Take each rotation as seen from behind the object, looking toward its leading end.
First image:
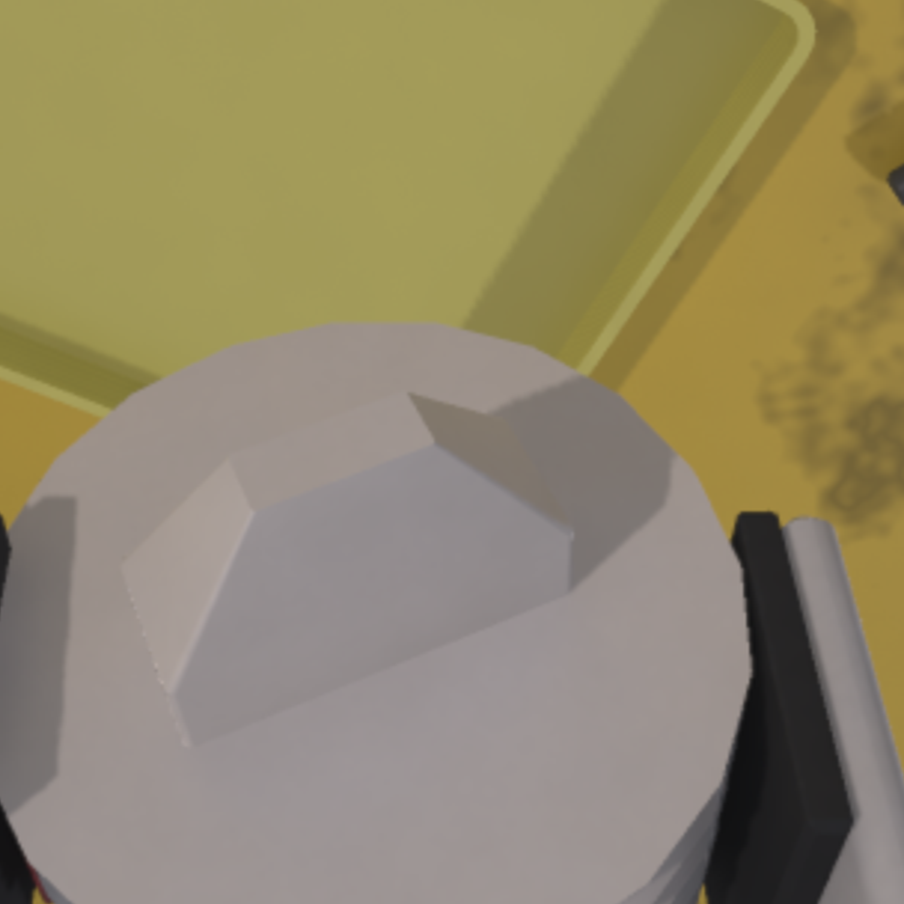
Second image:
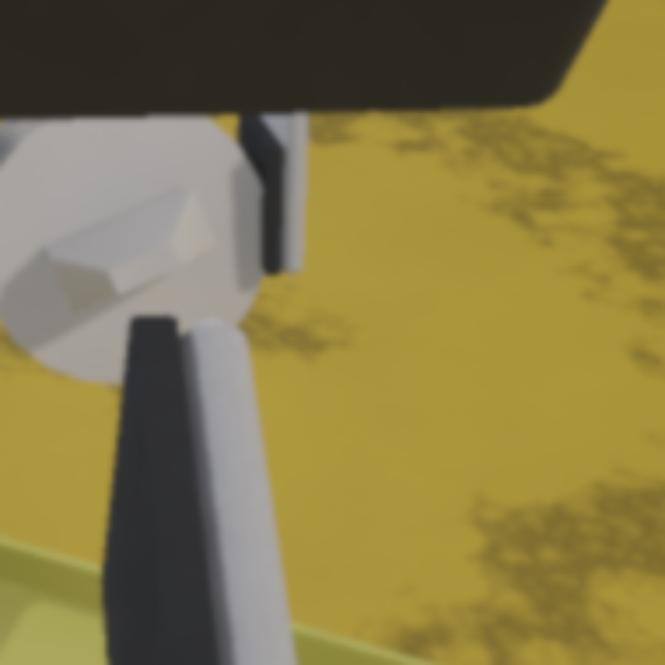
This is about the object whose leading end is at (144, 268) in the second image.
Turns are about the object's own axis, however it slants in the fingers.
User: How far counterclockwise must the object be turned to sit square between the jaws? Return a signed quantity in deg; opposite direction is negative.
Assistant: 22

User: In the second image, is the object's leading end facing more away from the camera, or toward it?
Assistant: Toward

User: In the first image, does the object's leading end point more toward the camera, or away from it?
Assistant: Toward
